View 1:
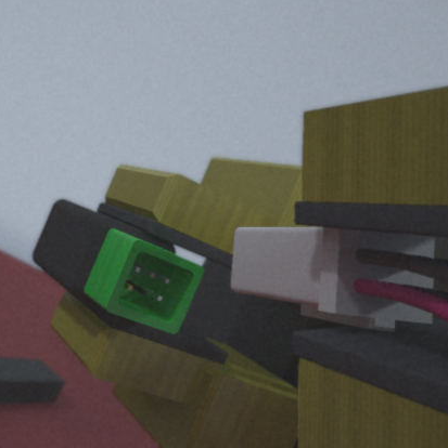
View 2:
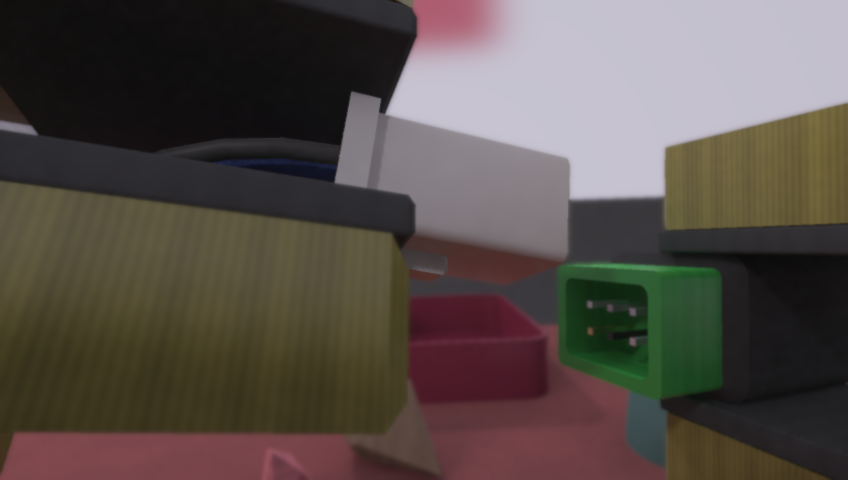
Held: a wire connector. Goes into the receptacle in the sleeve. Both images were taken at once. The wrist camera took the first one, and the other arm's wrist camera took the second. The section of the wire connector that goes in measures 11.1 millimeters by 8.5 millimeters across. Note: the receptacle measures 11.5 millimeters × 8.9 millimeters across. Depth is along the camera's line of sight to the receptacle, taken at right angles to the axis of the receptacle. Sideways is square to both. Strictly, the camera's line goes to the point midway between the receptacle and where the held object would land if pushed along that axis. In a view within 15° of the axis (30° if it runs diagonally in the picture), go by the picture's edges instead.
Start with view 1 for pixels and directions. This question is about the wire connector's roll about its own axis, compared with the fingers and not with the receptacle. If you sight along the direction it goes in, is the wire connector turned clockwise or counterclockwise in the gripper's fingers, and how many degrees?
Clockwise, 8 degrees

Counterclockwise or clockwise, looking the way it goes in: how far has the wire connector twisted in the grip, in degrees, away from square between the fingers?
clockwise, 8 degrees

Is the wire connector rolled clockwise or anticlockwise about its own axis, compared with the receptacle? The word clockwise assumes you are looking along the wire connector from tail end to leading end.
Anticlockwise

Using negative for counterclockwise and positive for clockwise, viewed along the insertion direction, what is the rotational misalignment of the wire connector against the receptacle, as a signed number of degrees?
-13°

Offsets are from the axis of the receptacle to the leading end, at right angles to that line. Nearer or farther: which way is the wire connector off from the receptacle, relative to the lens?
Farther

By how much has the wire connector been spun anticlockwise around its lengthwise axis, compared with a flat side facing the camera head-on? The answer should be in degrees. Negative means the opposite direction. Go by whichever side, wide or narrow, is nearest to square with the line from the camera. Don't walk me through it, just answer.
-2

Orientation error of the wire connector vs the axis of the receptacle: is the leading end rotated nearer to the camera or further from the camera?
Further

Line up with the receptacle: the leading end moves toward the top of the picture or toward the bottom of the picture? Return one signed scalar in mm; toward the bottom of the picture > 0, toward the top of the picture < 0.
9.9
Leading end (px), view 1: (266, 263)
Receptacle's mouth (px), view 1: (156, 288)
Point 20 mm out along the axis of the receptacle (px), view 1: (255, 345)
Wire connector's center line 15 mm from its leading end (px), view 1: (369, 272)
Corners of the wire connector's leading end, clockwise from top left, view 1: (233, 226), (301, 236), (297, 298), (228, 290)
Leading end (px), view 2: (534, 227)
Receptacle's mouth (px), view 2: (602, 323)
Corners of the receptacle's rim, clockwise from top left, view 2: (565, 277), (647, 285), (648, 382), (566, 354)
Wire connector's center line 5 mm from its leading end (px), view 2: (479, 216)
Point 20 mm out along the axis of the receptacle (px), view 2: (424, 338)
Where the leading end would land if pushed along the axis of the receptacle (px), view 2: (643, 228)
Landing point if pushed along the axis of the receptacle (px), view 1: (206, 241)

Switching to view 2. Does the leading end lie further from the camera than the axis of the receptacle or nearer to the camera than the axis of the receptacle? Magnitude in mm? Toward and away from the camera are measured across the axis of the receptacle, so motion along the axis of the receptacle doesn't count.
Nearer, 6.2 mm

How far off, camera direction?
6.2 mm too close to the camera.
